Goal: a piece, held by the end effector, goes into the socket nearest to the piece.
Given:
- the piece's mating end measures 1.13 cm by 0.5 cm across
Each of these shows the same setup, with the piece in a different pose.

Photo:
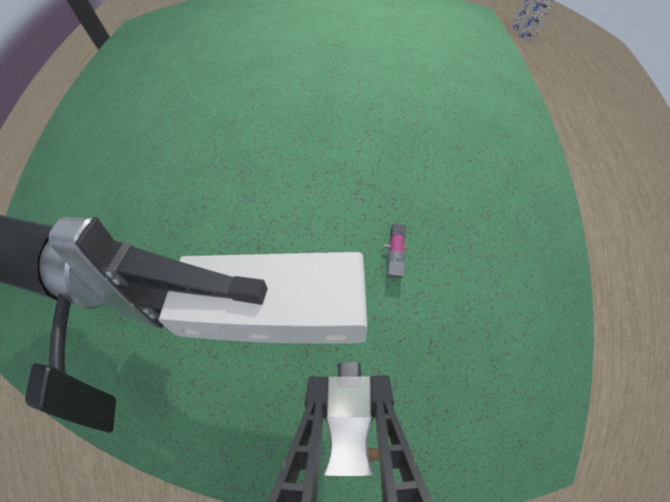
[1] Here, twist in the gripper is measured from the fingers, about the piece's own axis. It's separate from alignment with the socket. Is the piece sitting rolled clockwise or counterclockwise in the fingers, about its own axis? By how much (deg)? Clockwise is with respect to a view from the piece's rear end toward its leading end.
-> 0 degrees
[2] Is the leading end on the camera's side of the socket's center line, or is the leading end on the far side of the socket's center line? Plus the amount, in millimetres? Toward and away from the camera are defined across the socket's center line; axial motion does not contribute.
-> 6.3 mm to the camera's side
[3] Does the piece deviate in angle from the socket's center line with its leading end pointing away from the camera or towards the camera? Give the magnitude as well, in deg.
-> 2 degrees away
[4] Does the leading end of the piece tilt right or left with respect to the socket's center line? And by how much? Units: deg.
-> 1 degree right
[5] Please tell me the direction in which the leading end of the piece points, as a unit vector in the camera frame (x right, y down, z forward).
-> [0.02, -0.76, 0.65]

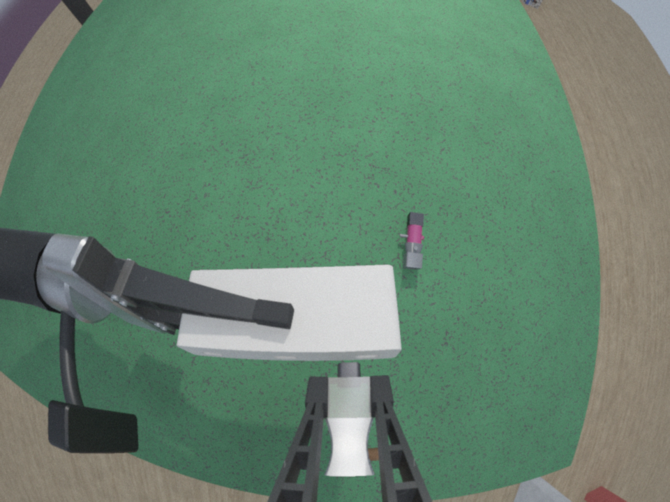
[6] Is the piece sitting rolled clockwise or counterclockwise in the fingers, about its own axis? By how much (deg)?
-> 0 degrees
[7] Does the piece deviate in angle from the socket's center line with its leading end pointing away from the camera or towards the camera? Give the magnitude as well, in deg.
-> 8 degrees away
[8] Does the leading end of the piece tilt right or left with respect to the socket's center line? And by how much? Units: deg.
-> 0 degrees
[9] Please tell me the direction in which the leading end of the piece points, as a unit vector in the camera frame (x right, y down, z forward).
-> [0.01, -0.78, 0.63]

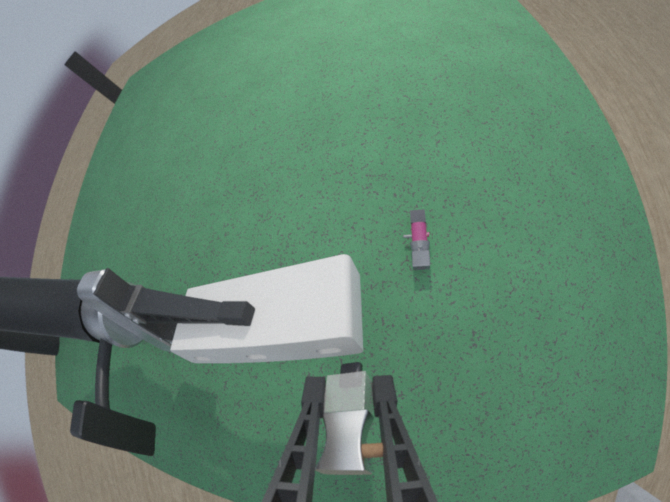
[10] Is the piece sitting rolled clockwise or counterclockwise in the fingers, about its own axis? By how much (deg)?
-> 19 degrees counterclockwise
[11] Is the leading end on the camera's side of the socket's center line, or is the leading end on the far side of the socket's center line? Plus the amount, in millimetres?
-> 3.9 mm to the far side
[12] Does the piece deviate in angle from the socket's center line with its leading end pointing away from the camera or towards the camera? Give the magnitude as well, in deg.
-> 15 degrees away
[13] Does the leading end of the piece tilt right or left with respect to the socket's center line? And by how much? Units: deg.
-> 5 degrees right
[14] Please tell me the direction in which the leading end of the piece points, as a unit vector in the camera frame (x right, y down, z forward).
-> [0.09, -0.59, 0.80]

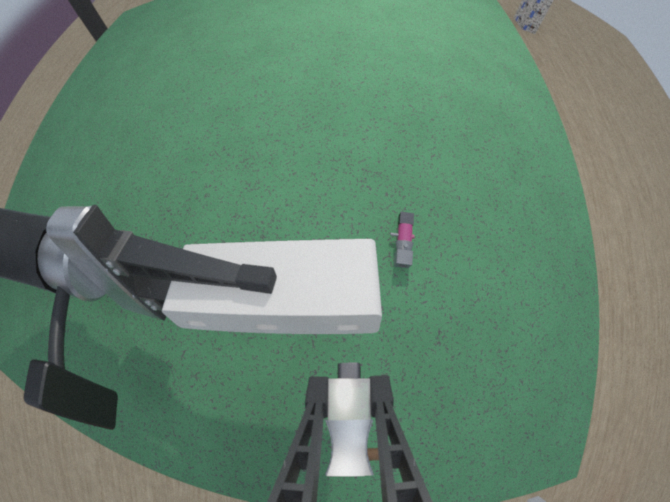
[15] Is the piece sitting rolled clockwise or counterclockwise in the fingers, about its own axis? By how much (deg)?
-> 0 degrees
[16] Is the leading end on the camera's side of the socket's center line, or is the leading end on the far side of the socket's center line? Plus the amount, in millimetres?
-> 0.2 mm to the camera's side
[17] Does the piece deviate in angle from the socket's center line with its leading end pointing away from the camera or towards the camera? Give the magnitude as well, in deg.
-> 3 degrees towards
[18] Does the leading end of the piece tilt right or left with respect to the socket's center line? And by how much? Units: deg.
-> 0 degrees
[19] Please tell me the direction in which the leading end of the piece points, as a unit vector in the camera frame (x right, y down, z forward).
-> [0.01, -0.83, 0.55]

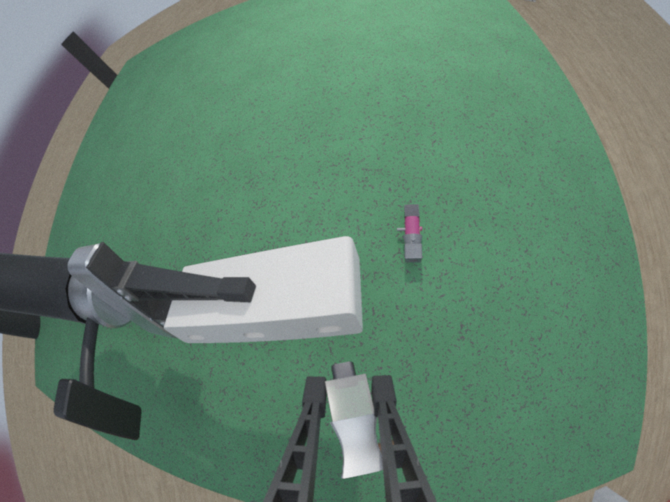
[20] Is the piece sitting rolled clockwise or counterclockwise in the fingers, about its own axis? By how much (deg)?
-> 0 degrees
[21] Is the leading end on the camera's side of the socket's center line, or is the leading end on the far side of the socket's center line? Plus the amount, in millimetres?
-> 4.5 mm to the far side
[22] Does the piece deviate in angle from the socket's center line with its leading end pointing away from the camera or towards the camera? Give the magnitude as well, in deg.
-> 0 degrees
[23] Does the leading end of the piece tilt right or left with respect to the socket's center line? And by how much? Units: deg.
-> 11 degrees left
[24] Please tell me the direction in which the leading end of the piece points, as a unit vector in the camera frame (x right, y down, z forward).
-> [-0.18, -0.77, 0.61]
